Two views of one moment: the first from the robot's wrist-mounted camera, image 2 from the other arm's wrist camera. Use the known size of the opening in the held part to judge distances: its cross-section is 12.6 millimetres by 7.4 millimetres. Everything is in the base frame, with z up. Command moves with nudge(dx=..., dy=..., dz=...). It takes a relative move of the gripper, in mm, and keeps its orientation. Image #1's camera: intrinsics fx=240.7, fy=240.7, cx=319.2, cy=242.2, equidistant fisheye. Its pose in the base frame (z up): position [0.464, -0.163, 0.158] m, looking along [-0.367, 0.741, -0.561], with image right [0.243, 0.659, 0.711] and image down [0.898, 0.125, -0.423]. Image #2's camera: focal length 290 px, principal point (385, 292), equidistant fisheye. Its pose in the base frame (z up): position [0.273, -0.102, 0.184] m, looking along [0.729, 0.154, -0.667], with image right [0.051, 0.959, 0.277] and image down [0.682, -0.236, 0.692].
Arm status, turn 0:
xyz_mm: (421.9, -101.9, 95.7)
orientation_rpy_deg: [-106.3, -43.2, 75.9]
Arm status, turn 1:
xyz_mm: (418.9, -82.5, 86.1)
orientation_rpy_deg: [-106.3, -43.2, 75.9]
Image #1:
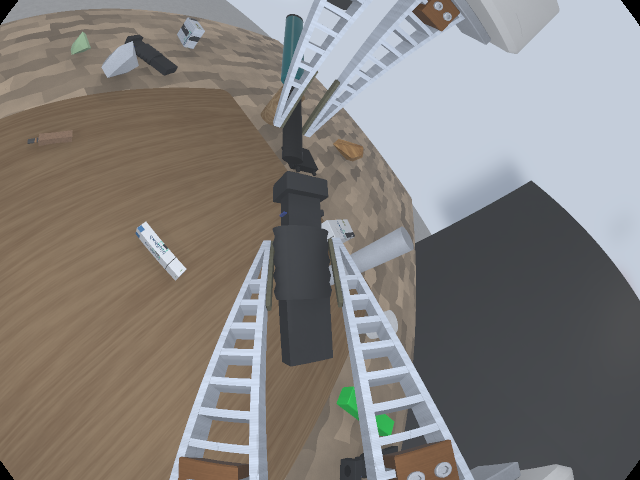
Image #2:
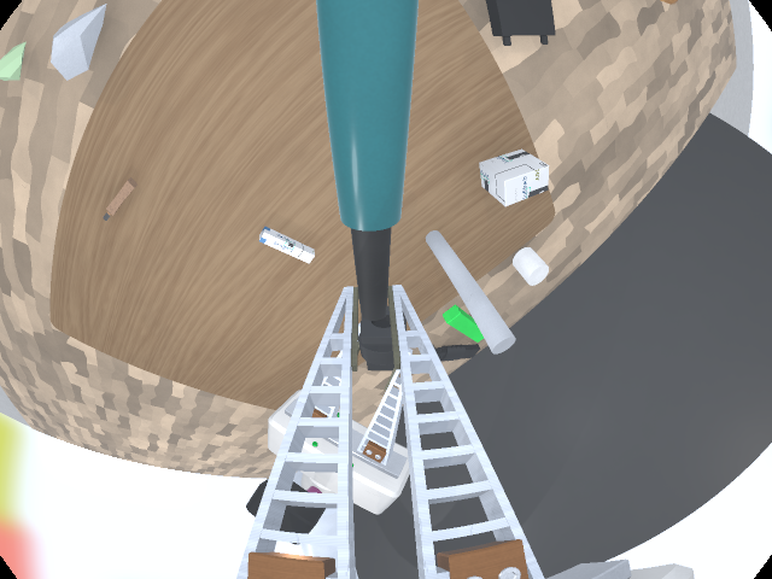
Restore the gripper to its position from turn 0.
nudge(dx=3.0, dy=-19.4, dz=9.6)
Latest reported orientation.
[-106.3, -43.2, 75.9]
